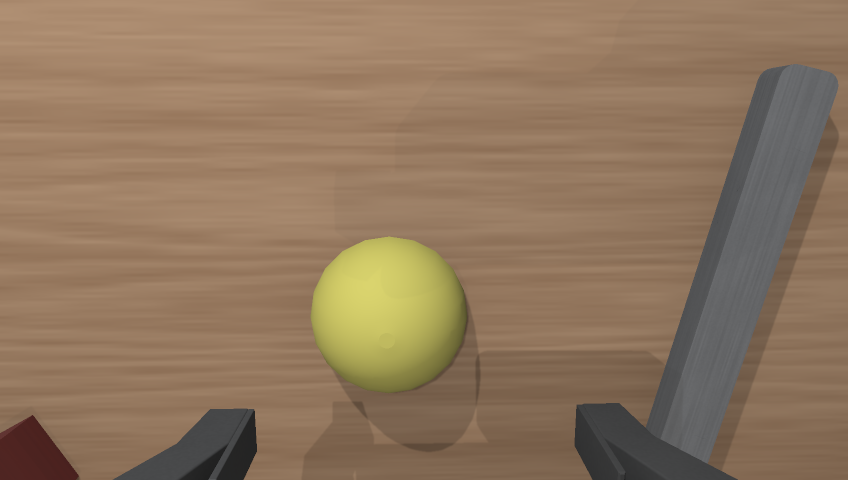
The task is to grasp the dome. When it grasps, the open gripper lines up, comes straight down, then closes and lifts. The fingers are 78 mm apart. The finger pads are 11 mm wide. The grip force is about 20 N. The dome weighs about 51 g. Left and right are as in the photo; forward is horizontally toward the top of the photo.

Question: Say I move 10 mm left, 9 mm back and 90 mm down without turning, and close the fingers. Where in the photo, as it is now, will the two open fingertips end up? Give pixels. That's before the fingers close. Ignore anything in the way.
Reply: (291, 336) and (485, 333)

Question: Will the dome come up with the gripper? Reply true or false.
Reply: false

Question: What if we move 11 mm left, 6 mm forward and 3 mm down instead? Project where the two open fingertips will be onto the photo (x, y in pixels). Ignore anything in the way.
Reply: (211, 402) and (526, 397)

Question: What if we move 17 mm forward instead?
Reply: (252, 363) and (578, 359)

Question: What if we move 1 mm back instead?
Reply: (256, 432) and (574, 427)

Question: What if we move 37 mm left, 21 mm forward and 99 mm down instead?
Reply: (224, 258) and (417, 257)
